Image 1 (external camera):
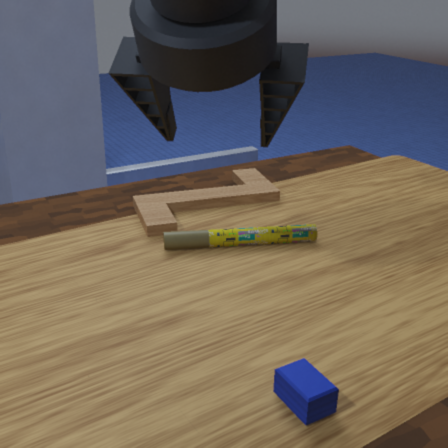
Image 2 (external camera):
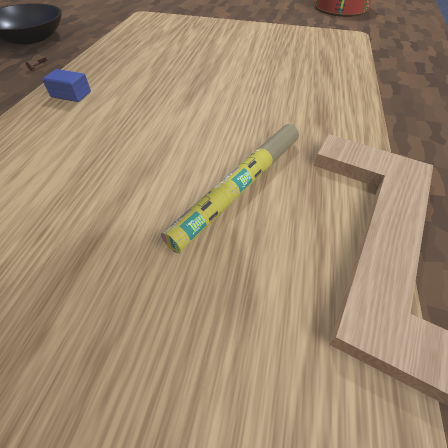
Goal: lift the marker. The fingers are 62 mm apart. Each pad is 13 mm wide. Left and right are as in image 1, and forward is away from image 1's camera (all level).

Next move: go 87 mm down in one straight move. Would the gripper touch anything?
No
